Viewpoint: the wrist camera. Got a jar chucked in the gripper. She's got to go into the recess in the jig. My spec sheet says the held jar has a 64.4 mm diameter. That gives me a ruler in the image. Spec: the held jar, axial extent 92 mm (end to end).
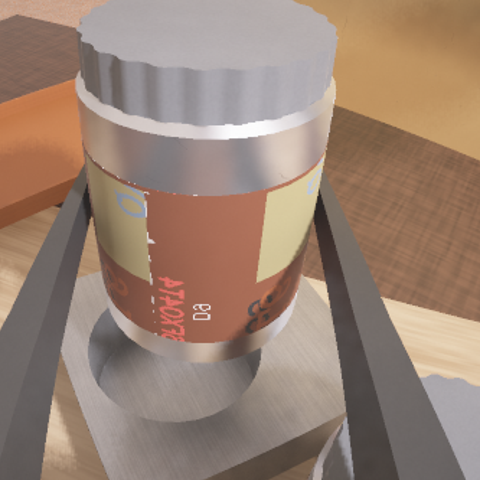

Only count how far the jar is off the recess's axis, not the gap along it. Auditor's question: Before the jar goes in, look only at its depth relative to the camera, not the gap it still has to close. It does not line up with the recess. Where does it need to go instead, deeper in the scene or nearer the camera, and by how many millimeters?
Deeper in the scene, 4.9 mm
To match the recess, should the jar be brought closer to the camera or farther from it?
Farther
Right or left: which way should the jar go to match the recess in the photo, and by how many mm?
Left, 10.1 mm
